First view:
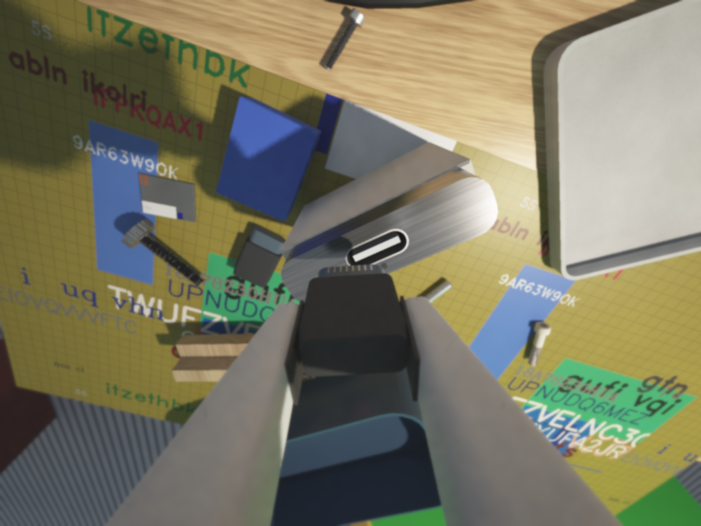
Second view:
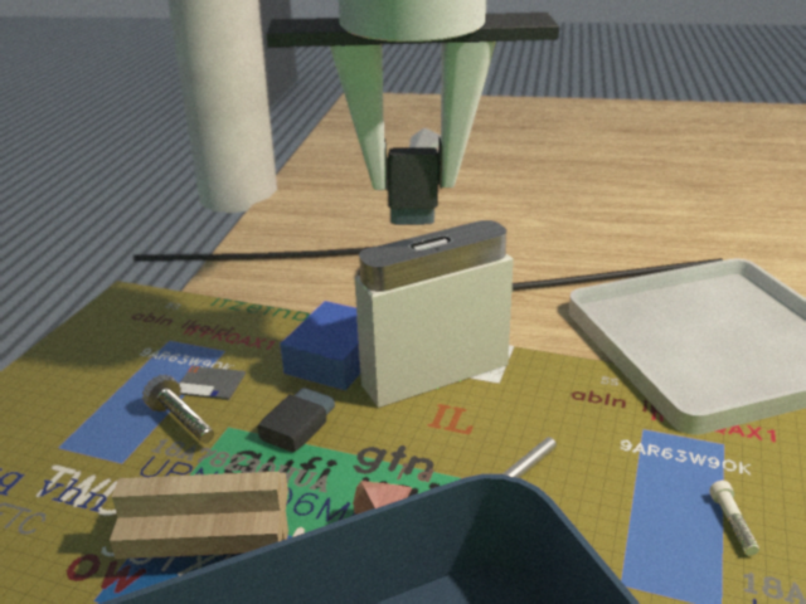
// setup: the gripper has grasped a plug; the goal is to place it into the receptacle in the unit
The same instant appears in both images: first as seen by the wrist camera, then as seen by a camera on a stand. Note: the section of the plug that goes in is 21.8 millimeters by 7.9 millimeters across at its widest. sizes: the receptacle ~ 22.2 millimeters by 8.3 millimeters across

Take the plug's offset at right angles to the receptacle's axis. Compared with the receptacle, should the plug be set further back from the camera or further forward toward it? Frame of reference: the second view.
Further back

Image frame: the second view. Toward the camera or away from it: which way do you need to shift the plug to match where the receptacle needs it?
Away

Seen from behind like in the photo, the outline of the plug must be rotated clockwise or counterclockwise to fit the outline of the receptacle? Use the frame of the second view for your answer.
counterclockwise

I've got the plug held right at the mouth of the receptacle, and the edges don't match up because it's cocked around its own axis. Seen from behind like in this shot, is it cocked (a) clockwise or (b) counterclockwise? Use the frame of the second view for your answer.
a

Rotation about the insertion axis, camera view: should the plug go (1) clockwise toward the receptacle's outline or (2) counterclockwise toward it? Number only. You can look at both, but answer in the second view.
2

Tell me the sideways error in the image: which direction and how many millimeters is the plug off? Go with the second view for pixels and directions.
Left, 8.9 mm

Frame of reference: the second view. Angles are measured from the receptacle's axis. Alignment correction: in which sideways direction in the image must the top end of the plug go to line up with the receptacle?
Left

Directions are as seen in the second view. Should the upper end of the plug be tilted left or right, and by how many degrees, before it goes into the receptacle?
Left, 2.1 degrees
